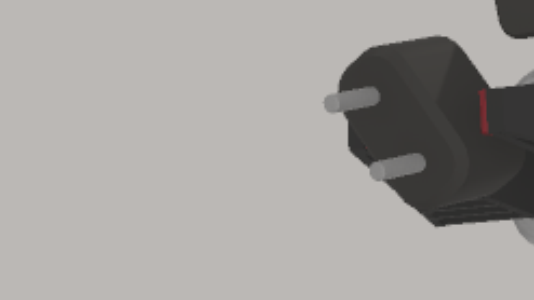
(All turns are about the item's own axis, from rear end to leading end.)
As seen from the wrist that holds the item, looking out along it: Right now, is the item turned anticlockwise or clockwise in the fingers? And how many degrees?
Clockwise, 28.9°
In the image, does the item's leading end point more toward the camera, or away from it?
Toward
